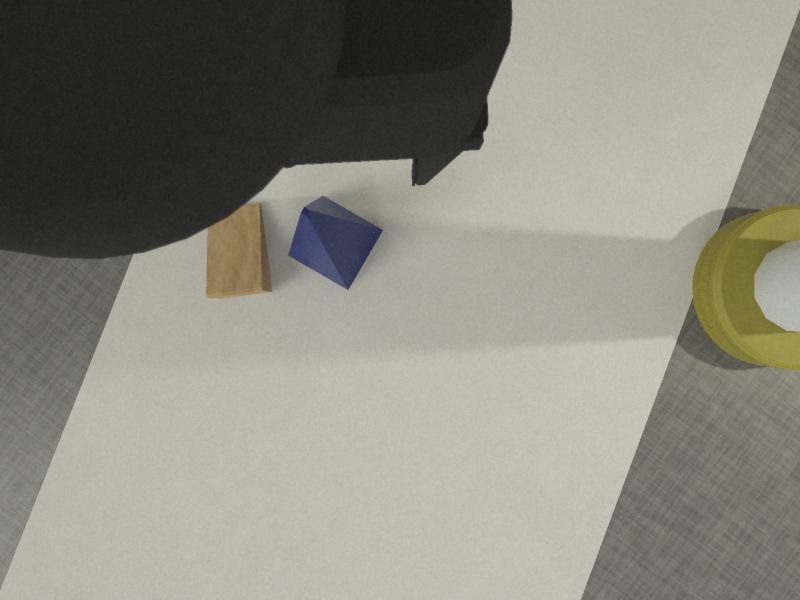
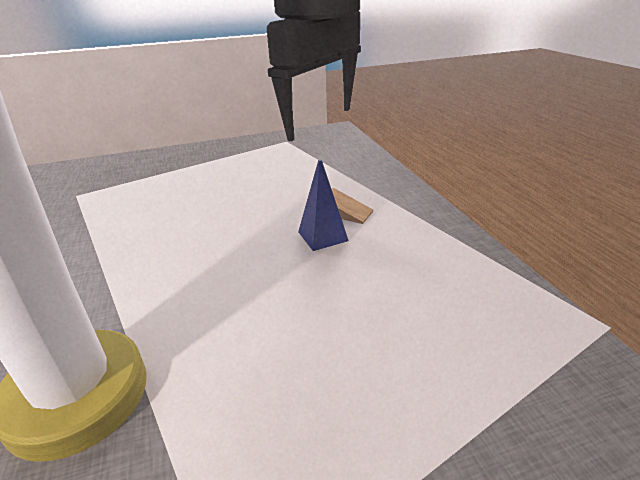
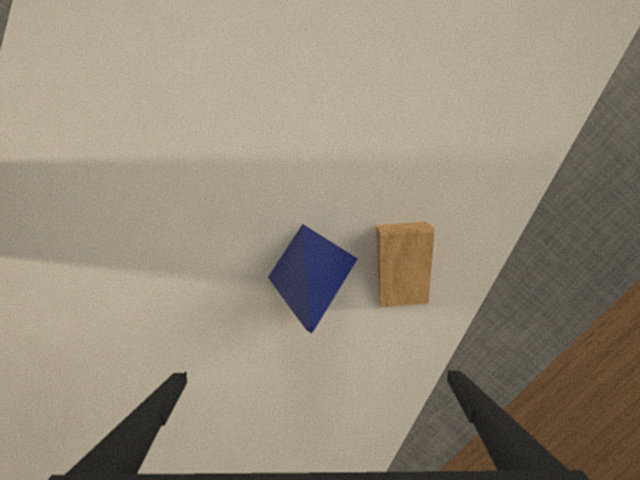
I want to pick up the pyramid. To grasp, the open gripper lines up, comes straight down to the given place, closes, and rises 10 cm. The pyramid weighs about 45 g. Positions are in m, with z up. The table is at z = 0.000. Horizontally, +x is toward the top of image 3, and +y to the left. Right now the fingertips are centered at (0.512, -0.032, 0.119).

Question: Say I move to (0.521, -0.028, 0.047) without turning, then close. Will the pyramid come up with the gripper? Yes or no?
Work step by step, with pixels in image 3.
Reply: Open fingertips: (221, 281) and (396, 280)
Their height above the table: 0.047 m
Way in: clear.
The fingers overlap it by 0.025 m from their tips.
They meet a corner or a slope.
That's too steep for friction to hold.
Answer: No

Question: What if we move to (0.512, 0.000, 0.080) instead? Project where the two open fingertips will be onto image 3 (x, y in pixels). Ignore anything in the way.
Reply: (140, 326) and (345, 325)

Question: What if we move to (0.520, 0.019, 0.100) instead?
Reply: (64, 332) and (297, 330)
